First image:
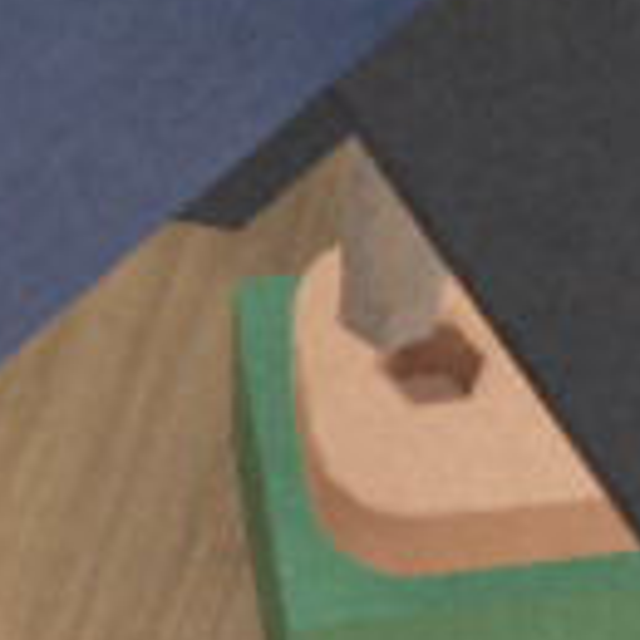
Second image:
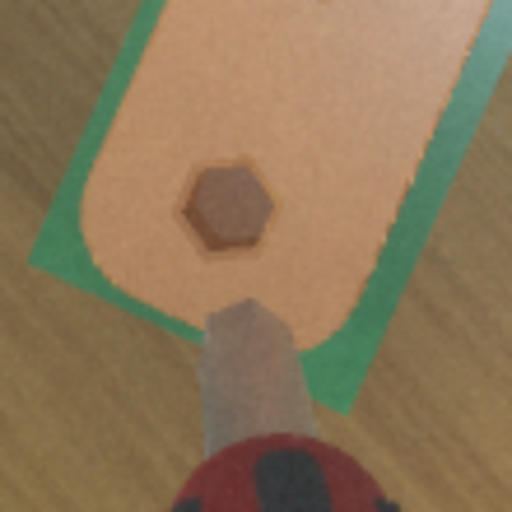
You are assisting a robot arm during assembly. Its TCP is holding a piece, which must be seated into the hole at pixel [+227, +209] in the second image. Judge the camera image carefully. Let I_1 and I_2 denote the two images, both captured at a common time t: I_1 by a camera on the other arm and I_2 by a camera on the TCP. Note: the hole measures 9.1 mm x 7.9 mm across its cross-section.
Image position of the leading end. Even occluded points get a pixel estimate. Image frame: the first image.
[386, 305]

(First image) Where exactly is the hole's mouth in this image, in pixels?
[435, 358]

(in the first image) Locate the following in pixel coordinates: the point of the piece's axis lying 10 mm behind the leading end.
[396, 255]

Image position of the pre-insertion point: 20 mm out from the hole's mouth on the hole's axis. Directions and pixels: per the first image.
[452, 233]

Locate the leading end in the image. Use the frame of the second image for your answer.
[244, 344]

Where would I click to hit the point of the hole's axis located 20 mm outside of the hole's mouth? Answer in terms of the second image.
[200, 232]

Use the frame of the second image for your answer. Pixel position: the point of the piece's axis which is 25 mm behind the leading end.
[257, 414]

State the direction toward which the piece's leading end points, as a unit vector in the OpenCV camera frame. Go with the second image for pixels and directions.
[0.00, -0.03, 1.00]

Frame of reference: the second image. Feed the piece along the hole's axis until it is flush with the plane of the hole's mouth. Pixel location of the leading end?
[271, 308]

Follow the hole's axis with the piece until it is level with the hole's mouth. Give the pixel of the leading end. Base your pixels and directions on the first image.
[371, 445]

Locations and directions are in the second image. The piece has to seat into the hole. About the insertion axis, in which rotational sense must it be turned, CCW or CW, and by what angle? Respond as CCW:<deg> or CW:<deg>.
CW:16

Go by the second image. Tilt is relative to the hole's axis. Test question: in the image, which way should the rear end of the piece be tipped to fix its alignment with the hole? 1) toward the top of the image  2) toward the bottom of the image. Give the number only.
1

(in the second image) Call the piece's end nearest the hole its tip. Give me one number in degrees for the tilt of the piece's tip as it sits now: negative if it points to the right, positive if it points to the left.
+9°

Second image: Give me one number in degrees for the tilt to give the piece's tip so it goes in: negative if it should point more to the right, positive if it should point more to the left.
-9°

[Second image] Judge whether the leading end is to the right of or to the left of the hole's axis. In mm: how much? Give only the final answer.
4.2 mm right

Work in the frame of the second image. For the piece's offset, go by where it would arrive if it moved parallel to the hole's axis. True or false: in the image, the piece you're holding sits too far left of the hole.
False

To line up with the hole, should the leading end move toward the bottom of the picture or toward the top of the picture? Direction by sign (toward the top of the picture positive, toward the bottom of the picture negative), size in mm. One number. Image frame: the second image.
9.3

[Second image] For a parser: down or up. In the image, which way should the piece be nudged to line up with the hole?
up
